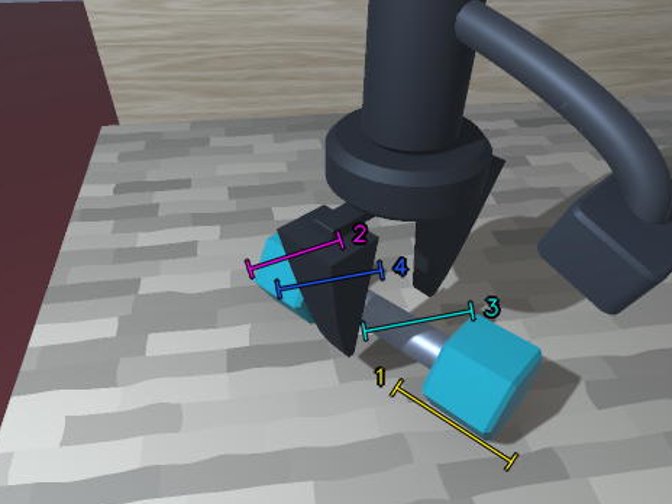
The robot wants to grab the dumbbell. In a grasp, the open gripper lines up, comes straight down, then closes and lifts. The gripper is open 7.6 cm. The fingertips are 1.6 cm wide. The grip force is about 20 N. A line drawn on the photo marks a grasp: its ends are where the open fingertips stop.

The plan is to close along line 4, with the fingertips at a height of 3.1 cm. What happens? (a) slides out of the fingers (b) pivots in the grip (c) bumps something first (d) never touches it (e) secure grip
c
